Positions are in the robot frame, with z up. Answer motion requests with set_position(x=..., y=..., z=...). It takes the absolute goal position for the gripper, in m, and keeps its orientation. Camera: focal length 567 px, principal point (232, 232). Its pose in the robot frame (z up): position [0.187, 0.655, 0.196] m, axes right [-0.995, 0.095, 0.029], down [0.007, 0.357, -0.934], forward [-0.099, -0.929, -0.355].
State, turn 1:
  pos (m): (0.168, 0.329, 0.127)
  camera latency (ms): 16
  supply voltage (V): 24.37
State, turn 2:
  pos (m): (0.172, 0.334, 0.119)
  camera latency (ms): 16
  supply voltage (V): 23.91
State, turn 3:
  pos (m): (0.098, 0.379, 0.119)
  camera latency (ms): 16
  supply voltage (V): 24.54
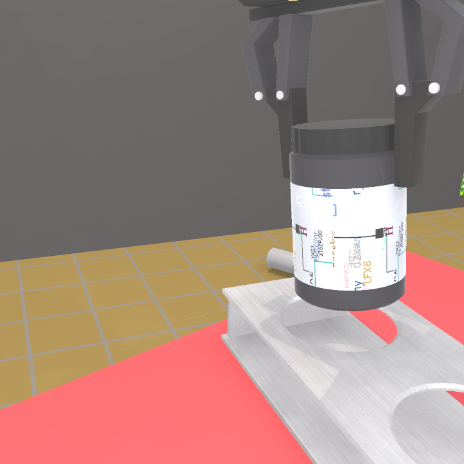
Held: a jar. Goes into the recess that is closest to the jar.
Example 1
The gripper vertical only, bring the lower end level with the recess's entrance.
set_position(x=0.098, y=0.379, z=0.097)
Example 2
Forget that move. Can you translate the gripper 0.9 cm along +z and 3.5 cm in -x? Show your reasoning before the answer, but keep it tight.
Now at (0.098, 0.379, 0.119)
Move by (-0.035, 0.000, 0.009)
x: 0.098 - 0.035 = 0.063
y: 0.379 + 0.000 = 0.379
z: 0.119 + 0.009 = 0.128
=> set_position(x=0.063, y=0.379, z=0.128)
